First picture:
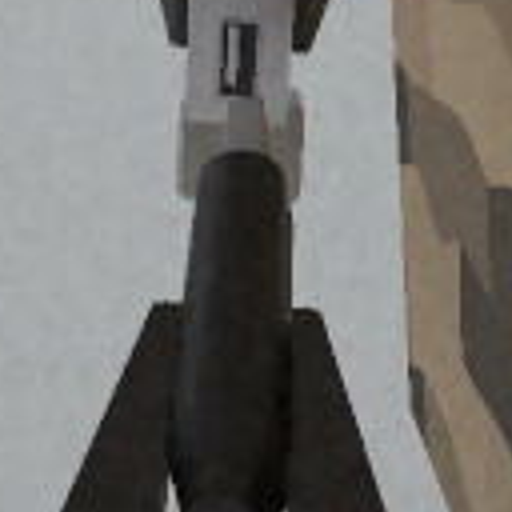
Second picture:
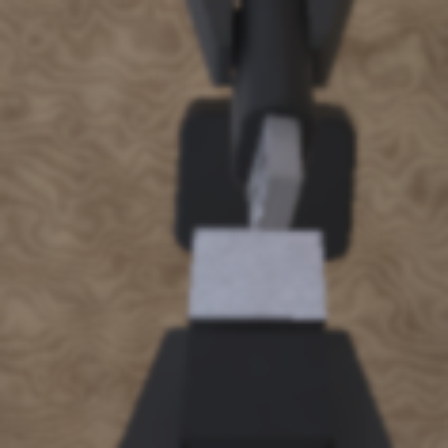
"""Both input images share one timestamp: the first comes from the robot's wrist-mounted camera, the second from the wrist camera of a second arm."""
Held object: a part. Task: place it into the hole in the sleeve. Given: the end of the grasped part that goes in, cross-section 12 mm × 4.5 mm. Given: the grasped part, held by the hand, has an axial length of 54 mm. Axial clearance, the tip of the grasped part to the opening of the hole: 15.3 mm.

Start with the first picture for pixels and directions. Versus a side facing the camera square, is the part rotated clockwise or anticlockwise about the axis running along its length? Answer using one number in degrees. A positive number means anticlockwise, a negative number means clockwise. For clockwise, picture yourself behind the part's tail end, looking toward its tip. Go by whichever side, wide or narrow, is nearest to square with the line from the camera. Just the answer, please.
12
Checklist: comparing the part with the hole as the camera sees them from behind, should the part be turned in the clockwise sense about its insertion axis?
Yes
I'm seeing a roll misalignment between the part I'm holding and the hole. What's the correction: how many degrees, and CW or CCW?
11° CW
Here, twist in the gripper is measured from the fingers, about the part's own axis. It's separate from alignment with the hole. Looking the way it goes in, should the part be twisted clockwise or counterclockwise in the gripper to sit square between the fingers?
It should be twisted clockwise in the gripper.
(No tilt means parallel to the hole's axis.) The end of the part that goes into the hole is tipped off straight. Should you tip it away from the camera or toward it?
away
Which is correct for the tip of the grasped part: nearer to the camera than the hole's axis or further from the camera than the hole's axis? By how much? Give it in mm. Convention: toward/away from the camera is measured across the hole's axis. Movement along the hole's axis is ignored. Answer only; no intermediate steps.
Further, 0.2 mm
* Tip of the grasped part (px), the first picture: (251, 134)
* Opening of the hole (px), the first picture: (238, 60)
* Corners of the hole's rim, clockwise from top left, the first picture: (222, 21), (257, 23), (253, 97), (219, 95)
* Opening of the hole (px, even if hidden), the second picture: (257, 303)
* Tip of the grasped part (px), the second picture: (275, 212)
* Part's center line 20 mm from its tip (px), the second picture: (272, 114)
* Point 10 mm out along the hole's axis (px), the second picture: (257, 243)
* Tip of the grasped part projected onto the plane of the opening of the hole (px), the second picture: (276, 301)
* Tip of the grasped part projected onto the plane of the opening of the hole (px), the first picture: (254, 62)
